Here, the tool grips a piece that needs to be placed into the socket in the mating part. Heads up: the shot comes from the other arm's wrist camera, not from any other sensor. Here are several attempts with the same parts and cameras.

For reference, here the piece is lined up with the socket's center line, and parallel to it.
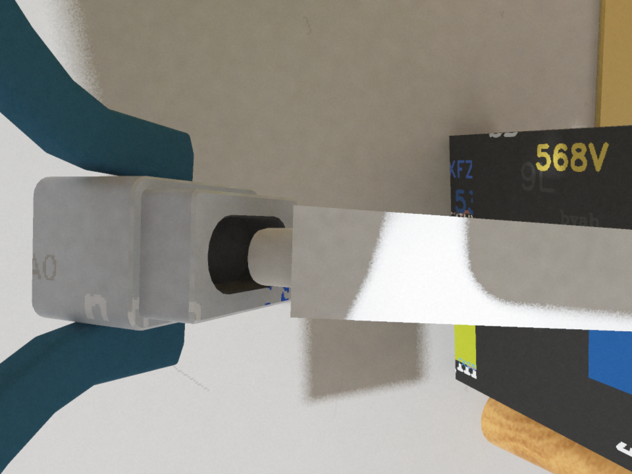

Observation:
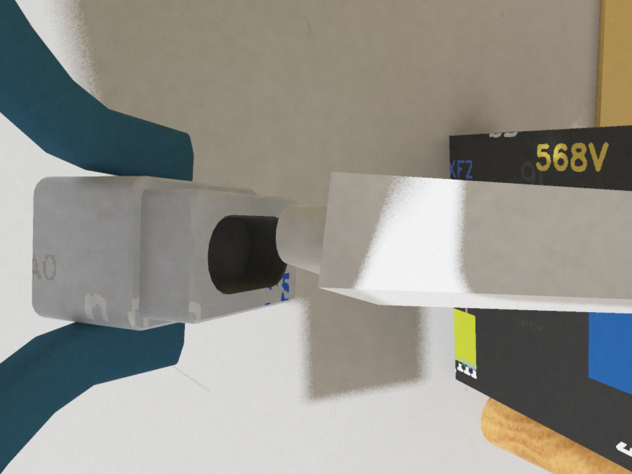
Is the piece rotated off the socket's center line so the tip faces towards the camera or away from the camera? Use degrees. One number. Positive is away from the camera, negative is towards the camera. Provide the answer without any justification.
0.0
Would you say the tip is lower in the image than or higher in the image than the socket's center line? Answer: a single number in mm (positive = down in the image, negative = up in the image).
-1.6
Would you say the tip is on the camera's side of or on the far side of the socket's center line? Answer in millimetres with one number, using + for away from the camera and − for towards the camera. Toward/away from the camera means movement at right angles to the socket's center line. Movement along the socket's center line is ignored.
-1.6
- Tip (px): [307, 243]
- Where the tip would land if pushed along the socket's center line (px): [247, 240]

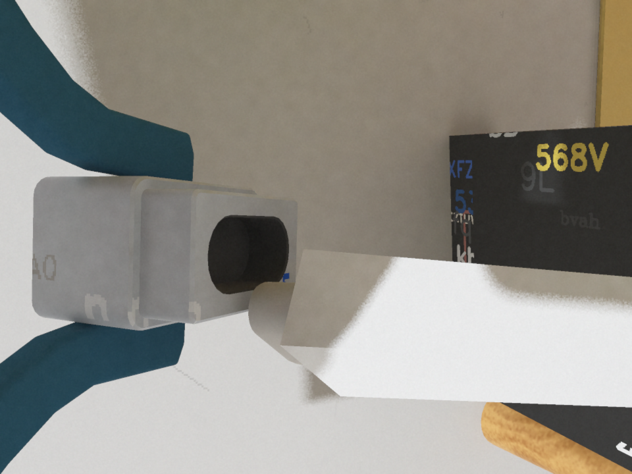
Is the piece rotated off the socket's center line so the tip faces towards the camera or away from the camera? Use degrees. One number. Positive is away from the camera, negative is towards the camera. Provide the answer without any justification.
0.5
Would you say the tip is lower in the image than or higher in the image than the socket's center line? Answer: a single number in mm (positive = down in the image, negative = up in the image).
9.1
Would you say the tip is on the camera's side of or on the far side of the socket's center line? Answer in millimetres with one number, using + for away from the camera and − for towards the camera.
3.7
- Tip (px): [278, 324]
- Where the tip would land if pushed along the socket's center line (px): [260, 322]
